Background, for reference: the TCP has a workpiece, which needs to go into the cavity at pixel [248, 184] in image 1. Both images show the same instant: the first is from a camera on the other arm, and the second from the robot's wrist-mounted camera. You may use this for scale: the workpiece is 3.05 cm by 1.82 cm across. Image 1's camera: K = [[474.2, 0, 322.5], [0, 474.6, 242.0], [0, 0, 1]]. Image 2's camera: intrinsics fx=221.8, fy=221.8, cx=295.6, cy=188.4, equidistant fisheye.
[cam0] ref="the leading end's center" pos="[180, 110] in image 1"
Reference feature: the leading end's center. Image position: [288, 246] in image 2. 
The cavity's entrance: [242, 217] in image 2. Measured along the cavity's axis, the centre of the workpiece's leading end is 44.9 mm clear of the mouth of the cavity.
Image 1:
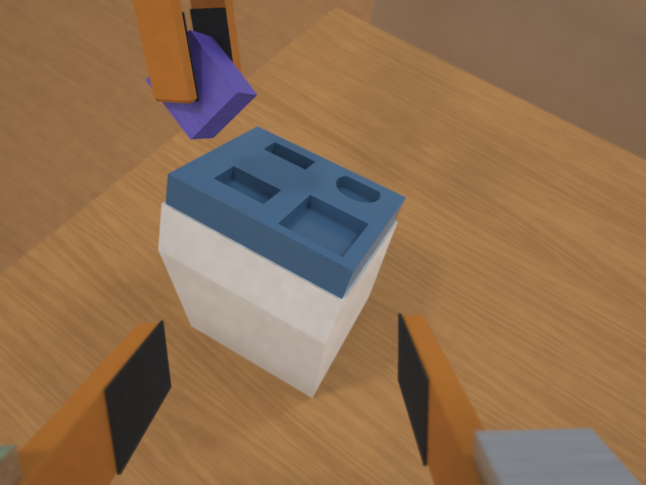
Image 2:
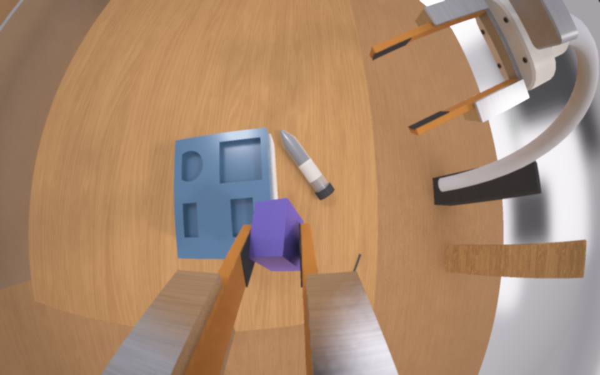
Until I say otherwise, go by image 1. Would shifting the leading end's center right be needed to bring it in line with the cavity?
Yes

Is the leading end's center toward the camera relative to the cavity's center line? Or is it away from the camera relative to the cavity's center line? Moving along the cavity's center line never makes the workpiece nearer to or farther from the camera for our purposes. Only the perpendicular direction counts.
Toward

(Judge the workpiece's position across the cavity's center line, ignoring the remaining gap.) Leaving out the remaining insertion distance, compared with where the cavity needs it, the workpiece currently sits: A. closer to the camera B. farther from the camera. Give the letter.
A

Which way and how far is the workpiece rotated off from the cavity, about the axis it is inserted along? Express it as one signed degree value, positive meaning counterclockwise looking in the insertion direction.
-2.8°

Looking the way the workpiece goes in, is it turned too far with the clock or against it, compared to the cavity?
With it

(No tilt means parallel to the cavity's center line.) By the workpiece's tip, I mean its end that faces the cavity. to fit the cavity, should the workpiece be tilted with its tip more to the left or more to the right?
right

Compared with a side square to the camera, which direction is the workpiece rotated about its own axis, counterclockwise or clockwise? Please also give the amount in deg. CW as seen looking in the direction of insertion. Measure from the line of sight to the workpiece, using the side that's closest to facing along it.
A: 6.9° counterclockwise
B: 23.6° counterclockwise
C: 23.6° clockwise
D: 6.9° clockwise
C
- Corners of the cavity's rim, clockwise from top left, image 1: [213, 178], [233, 166], [281, 190], [263, 204]
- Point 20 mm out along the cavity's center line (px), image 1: [254, 151]
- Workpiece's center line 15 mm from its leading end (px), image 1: [203, 86]
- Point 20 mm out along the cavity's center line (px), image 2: [235, 217]
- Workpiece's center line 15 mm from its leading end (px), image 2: [278, 237]
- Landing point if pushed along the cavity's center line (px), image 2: [290, 238]
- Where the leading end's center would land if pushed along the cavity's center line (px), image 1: [173, 196]

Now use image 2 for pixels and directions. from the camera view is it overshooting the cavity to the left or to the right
to the right

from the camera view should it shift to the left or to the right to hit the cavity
to the left
